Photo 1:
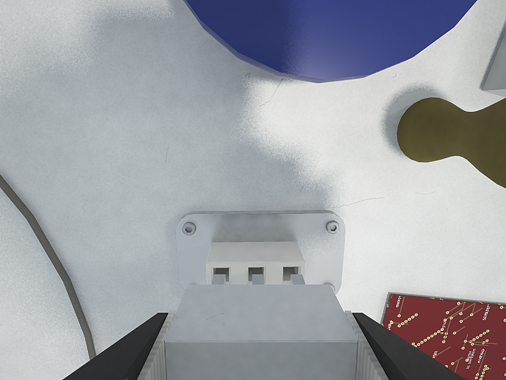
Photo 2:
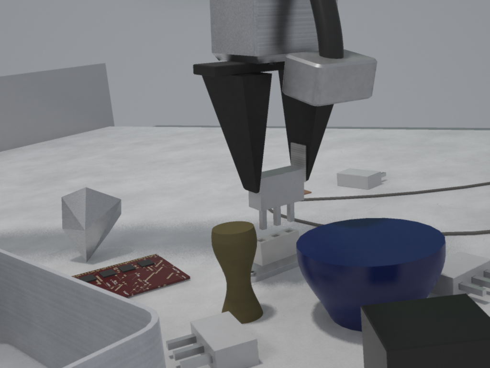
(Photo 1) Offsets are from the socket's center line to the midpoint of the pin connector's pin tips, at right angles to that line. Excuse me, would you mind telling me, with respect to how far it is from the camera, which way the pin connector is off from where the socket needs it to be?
Too near the camera
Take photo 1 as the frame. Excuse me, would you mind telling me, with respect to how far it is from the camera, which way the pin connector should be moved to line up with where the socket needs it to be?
Farther from the camera
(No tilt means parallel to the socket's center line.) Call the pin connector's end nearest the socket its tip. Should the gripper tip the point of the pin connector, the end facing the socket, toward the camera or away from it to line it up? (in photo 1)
Toward the camera
